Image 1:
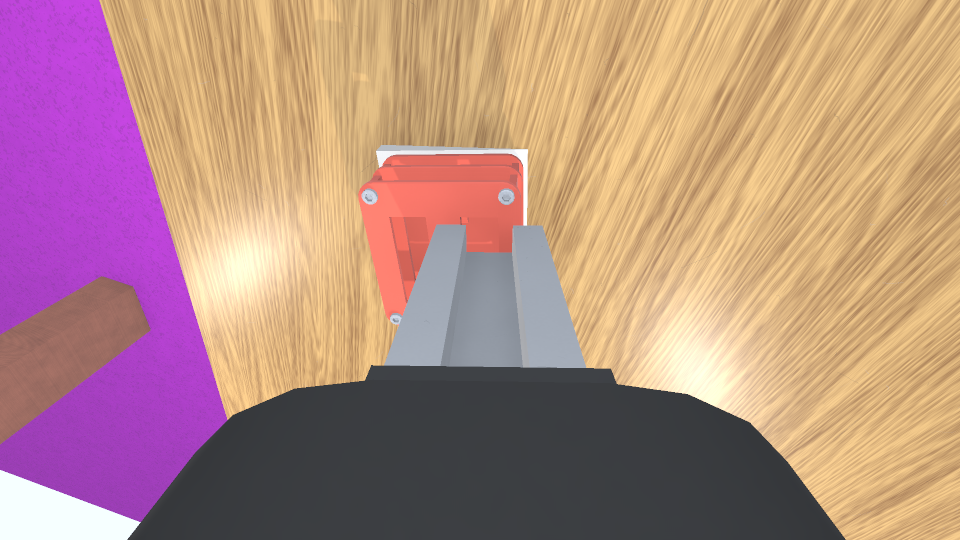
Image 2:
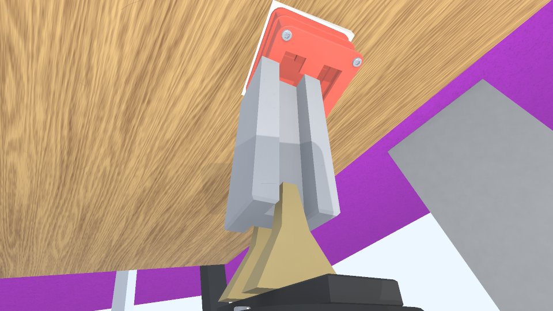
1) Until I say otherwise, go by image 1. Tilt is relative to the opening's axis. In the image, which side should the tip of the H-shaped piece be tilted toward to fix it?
Right
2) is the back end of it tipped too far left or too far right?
right
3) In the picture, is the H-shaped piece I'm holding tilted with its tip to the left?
Yes
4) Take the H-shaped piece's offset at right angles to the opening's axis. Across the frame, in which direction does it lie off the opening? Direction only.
right
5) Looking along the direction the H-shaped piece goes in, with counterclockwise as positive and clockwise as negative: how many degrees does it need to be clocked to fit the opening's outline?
2°
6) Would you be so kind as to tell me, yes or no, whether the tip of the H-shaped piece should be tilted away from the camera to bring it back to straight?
No
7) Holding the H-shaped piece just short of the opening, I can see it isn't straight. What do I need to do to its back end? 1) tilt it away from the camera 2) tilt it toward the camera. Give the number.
1
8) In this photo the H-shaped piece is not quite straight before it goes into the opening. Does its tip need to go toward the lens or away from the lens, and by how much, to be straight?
Toward the lens, 9°
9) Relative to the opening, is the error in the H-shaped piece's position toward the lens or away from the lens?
Toward the lens
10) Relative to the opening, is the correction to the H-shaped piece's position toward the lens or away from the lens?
Away from the lens
